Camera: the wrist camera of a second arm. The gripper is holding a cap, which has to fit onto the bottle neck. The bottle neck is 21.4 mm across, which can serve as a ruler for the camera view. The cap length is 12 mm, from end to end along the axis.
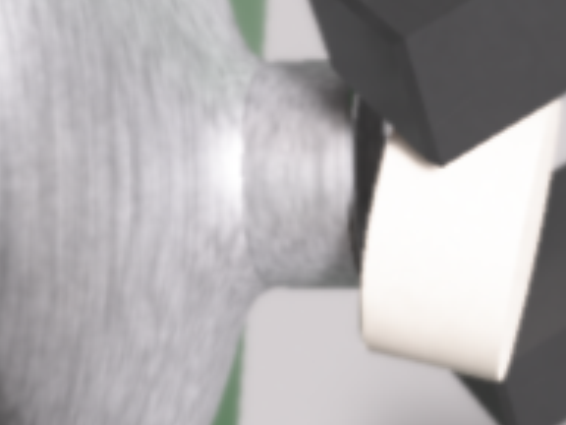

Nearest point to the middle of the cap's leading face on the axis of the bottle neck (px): (401, 172)
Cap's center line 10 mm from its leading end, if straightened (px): (511, 207)
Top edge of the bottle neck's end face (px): (370, 61)
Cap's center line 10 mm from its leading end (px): (509, 230)
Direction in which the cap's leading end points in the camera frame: [-0.94, -0.19, 0.30]
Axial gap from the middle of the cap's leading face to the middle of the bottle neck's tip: 3 mm

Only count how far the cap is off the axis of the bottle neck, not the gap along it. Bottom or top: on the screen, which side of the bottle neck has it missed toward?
bottom
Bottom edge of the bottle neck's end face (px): (373, 284)

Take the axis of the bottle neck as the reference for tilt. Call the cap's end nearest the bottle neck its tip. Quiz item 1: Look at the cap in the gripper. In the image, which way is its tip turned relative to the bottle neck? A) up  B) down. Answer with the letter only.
A

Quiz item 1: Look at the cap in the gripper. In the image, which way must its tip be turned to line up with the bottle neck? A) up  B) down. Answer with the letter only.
B
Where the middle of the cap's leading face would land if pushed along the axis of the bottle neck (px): (366, 208)
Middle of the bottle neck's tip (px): (371, 172)
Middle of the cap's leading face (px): (397, 208)
